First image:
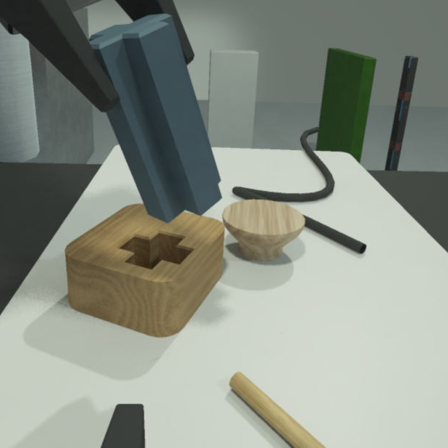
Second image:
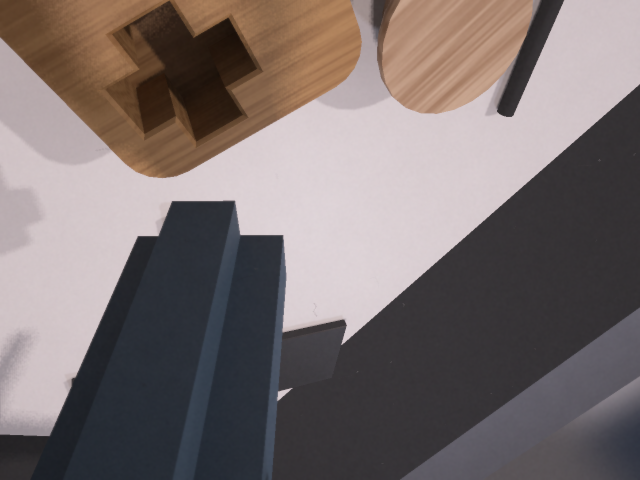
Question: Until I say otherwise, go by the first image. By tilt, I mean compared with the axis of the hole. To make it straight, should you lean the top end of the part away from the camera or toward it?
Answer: away

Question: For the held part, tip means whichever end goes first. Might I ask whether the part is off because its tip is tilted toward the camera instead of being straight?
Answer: No

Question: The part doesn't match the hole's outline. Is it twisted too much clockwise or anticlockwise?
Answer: clockwise

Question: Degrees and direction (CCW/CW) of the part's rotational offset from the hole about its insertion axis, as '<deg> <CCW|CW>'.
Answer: 23 CW

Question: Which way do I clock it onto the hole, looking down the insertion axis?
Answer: Counterclockwise

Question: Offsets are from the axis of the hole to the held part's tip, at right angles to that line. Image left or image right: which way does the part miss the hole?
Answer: Image right

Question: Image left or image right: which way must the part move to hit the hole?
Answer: Image left

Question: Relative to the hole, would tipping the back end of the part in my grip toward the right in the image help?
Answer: Yes

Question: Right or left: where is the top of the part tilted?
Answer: left

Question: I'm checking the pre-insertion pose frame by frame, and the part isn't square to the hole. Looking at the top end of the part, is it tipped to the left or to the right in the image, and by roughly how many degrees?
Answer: To the left, about 18°

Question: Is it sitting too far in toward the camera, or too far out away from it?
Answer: Too far in toward the camera

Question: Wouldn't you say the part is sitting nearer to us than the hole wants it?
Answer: Yes

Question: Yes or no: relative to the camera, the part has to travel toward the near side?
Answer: No
